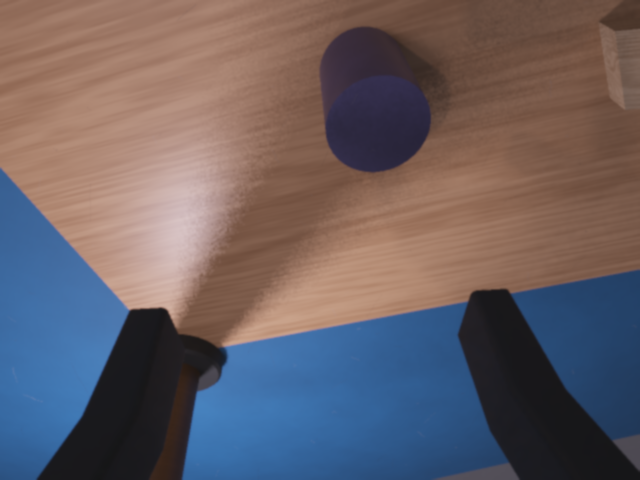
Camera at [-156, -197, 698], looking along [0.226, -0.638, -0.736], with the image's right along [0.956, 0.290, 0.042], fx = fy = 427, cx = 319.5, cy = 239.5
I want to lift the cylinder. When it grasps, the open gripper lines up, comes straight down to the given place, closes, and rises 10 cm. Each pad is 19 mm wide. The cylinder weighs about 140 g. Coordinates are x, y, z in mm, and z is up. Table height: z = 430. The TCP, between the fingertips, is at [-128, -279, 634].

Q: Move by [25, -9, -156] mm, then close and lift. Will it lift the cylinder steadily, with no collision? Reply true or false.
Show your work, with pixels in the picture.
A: Open fingertips: [282, 106] and [413, 100]
Their height above the table: 47 mm
Way in: a finger hits the cylinder at [426, 105].
Answer: false

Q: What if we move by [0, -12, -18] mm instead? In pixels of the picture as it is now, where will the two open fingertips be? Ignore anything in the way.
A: [186, 302] and [425, 289]

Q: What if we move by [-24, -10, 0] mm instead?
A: [73, 340] and [357, 325]

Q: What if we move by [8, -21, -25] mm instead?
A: [214, 307] and [431, 295]

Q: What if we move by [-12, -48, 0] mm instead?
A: [124, 414] and [351, 401]

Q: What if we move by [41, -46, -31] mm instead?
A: [292, 348] and [473, 338]

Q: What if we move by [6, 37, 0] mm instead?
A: [225, 226] and [587, 207]

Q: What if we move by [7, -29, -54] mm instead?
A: [219, 261] and [402, 251]

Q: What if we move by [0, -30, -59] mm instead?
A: [202, 250] and [381, 240]
